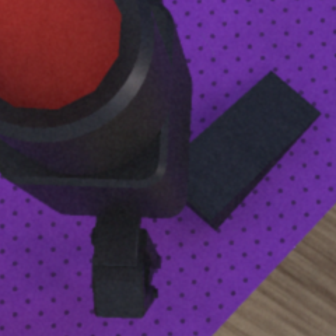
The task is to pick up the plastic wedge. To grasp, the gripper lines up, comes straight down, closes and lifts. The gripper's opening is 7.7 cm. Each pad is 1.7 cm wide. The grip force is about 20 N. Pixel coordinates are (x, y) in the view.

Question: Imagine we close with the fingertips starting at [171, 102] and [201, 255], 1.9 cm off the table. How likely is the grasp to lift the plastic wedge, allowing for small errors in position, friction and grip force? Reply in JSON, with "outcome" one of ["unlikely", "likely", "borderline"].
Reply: {"outcome": "borderline"}
